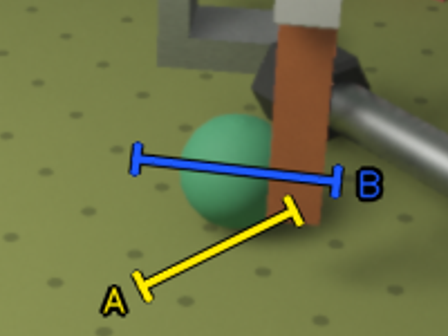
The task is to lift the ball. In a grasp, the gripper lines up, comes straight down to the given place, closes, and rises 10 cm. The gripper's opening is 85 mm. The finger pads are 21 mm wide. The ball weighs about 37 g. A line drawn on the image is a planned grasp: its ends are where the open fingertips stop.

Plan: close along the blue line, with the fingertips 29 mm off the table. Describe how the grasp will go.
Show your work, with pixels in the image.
Open fingertips: (136, 158) and (336, 181)
Way in: clear.
The fingers overlap it by 20 mm from their tips.
Width at the pads: 47 mm
Once gripped, the pads press on it about 10° from head-on.
Weight: about 37 g
Center of mass: (236, 171), 7 mm horizontally from the middle of where it's gripped
The pads can hold that.
Answer: It's held firmly, and lifts cleanly.
